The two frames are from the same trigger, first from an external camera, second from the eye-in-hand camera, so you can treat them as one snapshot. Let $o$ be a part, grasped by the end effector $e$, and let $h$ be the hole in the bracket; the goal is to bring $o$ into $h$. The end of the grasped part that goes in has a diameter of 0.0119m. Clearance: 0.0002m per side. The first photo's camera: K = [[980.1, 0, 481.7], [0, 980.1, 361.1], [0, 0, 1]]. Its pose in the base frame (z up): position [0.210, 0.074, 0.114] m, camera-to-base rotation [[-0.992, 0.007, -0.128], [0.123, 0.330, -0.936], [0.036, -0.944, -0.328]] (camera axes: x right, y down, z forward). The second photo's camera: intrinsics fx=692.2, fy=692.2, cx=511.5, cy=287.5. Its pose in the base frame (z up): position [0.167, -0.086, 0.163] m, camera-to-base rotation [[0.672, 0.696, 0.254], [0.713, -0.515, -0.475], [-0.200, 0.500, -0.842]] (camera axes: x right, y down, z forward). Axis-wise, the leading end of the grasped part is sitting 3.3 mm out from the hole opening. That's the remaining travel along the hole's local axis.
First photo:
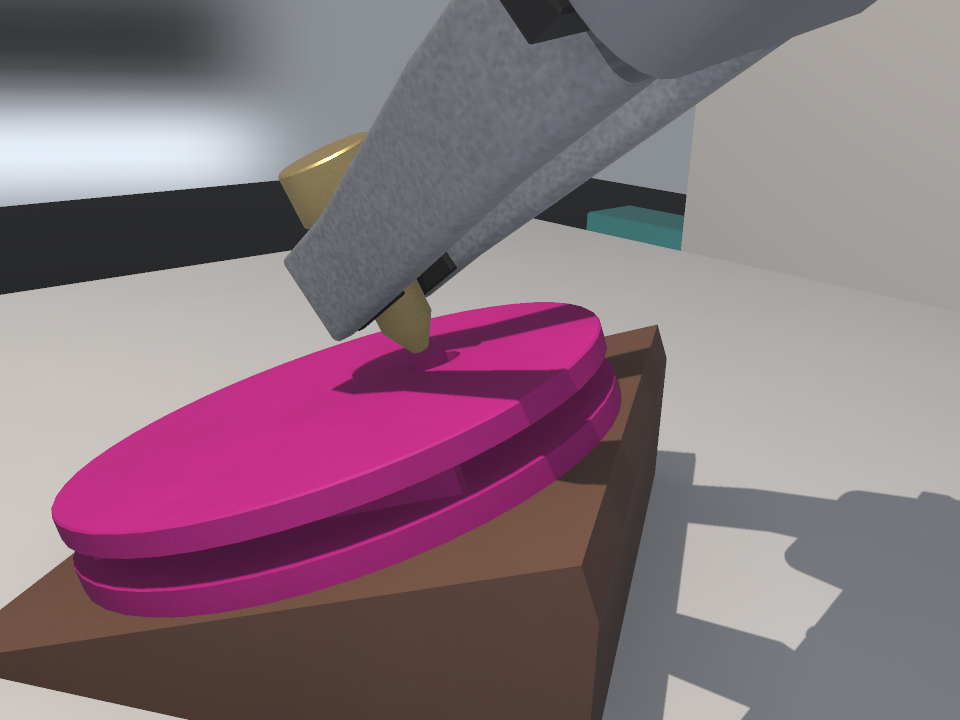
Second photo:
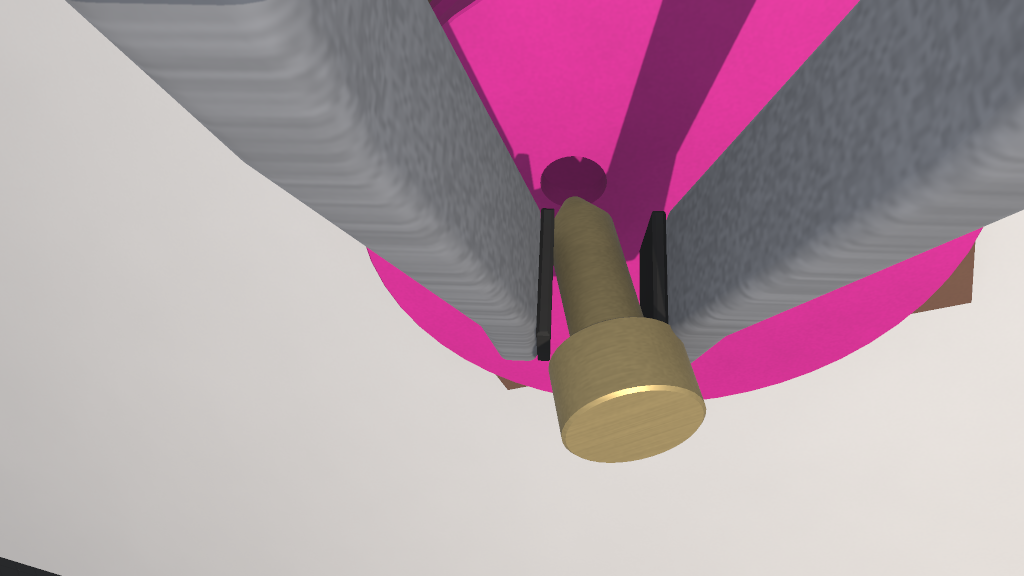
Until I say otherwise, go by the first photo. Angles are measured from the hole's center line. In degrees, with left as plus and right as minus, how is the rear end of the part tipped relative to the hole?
+7.8°

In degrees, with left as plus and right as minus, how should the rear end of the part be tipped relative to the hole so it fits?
-7.8°

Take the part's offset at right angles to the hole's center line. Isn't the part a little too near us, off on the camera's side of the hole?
No

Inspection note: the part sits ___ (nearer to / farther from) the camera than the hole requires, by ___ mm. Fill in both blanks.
Farther from, 2 mm

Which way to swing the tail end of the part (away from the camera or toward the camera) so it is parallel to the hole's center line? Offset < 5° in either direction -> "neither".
away

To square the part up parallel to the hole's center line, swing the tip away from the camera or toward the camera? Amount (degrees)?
toward, 7.7°
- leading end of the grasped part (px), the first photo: (420, 348)
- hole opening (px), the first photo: (433, 361)
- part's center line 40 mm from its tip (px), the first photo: (337, 183)
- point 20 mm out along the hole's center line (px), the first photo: (404, 274)
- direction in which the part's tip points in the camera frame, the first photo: [0.40, 0.84, 0.36]
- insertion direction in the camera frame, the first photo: [0.29, 0.93, 0.23]
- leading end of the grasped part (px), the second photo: (573, 204)
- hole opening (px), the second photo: (573, 182)
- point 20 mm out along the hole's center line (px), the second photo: (572, 262)
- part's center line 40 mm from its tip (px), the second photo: (623, 388)
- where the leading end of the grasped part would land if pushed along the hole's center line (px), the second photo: (573, 192)
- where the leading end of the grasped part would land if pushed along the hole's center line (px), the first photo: (425, 362)

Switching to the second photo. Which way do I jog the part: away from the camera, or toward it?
toward

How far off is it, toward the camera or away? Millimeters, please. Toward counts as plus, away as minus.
-2 mm
